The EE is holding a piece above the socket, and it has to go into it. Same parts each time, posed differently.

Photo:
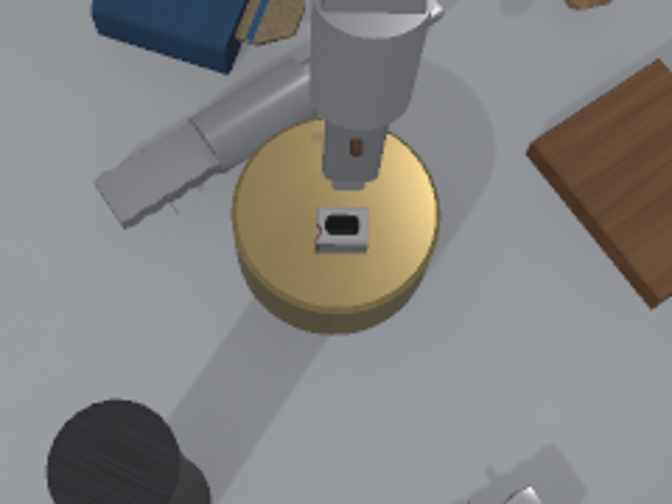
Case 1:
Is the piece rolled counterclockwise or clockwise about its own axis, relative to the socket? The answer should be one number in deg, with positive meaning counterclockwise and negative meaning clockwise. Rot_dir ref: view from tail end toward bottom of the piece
0

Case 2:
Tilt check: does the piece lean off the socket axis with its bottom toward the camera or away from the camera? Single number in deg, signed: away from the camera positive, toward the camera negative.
0

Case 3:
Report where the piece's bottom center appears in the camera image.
(348, 182)

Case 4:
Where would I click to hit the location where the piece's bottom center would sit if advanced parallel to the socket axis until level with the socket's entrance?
(342, 225)

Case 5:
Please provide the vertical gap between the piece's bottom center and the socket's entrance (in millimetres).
25.6 mm

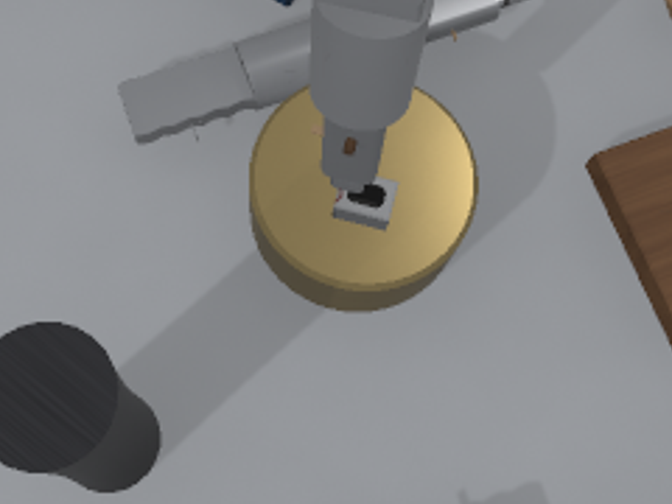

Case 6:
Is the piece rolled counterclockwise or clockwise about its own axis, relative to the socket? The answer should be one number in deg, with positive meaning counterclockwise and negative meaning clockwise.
1

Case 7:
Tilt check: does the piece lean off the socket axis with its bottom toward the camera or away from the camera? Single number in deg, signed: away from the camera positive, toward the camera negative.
-2

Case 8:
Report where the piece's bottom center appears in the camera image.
(347, 182)

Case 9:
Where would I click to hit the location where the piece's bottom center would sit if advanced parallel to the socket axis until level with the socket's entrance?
(346, 186)

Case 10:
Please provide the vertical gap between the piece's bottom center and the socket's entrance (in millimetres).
2.5 mm

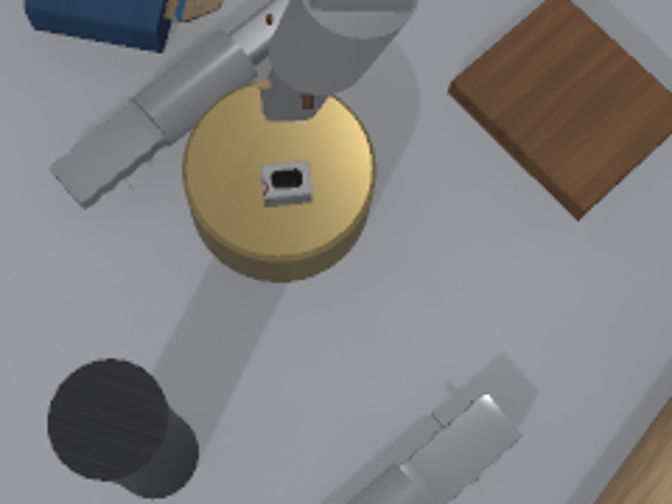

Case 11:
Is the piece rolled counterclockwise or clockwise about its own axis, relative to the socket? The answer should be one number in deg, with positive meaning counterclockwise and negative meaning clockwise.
-4

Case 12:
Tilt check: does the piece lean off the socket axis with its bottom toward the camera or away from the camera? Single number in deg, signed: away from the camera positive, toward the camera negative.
9

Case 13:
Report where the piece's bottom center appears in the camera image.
(280, 113)

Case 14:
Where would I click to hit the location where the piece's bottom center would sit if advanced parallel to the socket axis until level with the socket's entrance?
(282, 183)

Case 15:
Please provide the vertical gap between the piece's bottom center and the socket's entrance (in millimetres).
41.6 mm
